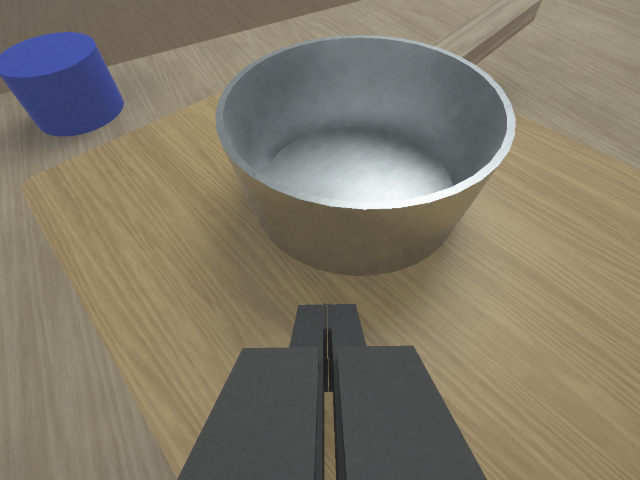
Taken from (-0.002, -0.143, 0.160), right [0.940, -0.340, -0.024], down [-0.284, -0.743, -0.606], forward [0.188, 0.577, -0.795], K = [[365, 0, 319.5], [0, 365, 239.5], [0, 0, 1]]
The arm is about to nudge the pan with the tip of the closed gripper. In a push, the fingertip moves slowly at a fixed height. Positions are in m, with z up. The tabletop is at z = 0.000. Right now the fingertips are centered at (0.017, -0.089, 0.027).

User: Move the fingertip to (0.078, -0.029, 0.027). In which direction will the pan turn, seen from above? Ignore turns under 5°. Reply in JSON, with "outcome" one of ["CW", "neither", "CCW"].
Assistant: {"outcome": "CCW"}
